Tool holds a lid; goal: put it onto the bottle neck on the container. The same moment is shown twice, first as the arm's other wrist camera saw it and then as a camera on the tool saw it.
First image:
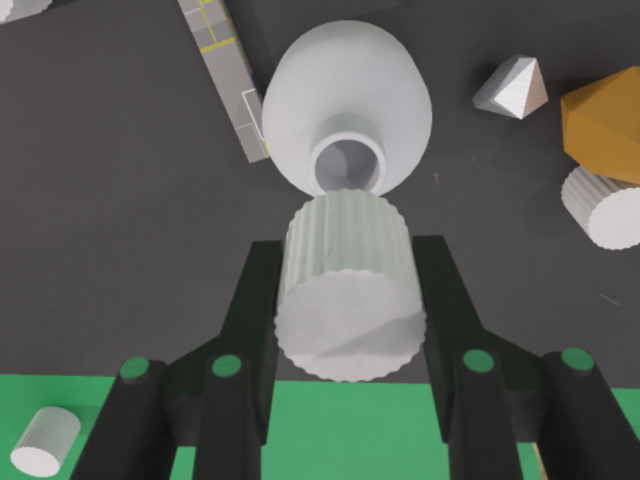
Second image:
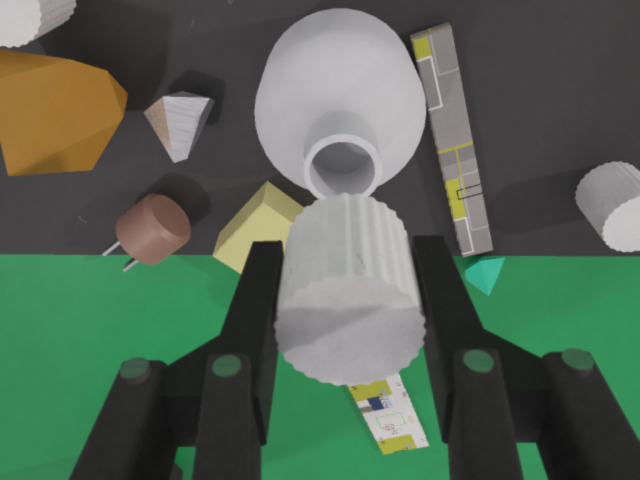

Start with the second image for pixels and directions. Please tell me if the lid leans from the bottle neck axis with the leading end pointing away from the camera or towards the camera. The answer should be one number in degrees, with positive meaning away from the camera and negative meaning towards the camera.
2

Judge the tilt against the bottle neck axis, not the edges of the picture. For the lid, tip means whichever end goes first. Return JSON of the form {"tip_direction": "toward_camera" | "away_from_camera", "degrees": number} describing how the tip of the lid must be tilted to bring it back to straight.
{"tip_direction": "toward_camera", "degrees": 2}

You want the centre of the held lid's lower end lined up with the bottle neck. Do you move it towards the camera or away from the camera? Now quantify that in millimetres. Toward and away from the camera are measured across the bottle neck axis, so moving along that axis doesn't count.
1 mm away

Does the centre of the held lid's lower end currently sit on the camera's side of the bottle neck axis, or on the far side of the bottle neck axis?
Camera's side
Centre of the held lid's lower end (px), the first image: (347, 242)
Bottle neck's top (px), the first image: (347, 170)
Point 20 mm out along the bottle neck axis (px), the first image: (347, 199)
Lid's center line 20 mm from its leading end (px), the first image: (349, 294)
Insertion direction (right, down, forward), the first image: [0.04, -0.53, 0.85]
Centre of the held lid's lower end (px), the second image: (346, 246)
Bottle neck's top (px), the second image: (342, 172)
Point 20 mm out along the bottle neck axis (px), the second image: (343, 205)
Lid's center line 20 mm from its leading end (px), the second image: (348, 298)
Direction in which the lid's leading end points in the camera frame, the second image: [0.03, -0.56, 0.83]
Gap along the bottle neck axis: 41 mm
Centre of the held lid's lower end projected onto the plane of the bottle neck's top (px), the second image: (343, 169)
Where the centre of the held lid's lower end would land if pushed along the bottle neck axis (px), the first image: (346, 173)

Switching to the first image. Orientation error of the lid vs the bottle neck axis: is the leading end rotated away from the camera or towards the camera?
Towards
